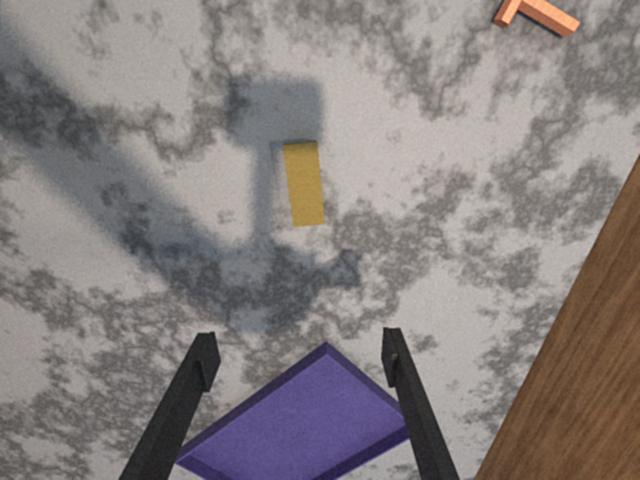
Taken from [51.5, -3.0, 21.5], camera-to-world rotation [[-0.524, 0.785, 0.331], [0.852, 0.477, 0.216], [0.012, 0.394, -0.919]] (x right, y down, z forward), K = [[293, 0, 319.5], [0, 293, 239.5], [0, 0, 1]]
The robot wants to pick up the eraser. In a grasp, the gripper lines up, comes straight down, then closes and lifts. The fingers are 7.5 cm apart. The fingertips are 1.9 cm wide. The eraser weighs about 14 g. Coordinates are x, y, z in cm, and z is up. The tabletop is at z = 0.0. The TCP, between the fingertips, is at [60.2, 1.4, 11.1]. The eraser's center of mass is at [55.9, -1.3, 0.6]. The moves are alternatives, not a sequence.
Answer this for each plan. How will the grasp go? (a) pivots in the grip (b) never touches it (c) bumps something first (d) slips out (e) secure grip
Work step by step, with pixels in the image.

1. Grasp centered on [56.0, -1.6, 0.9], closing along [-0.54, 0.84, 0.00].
Open fingertips: [247, 185] and [353, 182]
Their height above the table: 0.9 cm
Way in: clear.
The fingers overlap it by 0.4 cm from their tips.
Width at the pads: 2.3 cm
Once gripped, the pads press on it head-on.
Weight: about 14 g
Center of mass: [305, 185], 0.1 cm horizontally from the middle of where it's gripped
The pads can hold that.
Answer: e

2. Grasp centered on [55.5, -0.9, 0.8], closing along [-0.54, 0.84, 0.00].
Open fingertips: [260, 184] and [365, 182]
Their height above the table: 0.8 cm
Way in: clear.
The fingers overlap it by 0.5 cm from their tips.
Width at the pads: 2.3 cm
Once gripped, the pads press on it head-on.
Weight: about 14 g
Center of mass: [305, 185], 0.1 cm horizontally from the middle of where it's gripped
The pads can hold that.
Answer: e

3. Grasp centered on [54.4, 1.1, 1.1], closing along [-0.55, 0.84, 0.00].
Open fingertips: [291, 187] and [398, 184]
Their height above the table: 1.1 cm
Way in: a finger hits the eraser at [290, 200].
Answer: c

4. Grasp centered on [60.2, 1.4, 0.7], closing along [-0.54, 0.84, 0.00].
Open fingertips: [259, 250] and [354, 247]
Their height above the table: 0.7 cm
Way in: clear.
Between the pads: nothing. They close 1.2 cm to the side of it.
Answer: b

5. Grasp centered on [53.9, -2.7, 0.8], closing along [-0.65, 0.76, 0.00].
Open fingertips: [248, 159] and [357, 141]
Their height above the table: 0.8 cm
Way in: clear.
The fingers overlap it by 0.4 cm from their tips.
Width at the pads: 2.3 cm
Once gripped, the pads press on it head-on.
Weight: about 14 g
Center of mass: [305, 185], 2.3 cm horizontally from the middle of where it's gripped
The pads can hold that.
Answer: e

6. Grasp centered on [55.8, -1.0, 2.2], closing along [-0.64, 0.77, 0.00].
Open fingertips: [253, 198] and [364, 183]
Their height above the table: 2.2 cm
Way in: clear.
Between the pads: nothing. They close 0.9 cm short of it.
Answer: b

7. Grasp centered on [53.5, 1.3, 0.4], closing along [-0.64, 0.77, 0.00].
Open fingertips: [302, 181] and [406, 166]
Their height above the table: 0.4 cm
Way in: a finger hits the eraser at [301, 196].
Answer: c

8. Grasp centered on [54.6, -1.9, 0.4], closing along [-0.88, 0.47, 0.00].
Open fingertips: [263, 190] and [354, 135]
Their height above the table: 0.4 cm
Way in: clear.
The fingers overlap it by 0.8 cm from their tips.
Width at the pads: 3.3 cm
Once gripped, the pads press on it head-on.
Weight: about 14 g
Center of mass: [305, 185], 1.3 cm horizontally from the middle of where it's gripped
The pads can hold that.
Answer: e
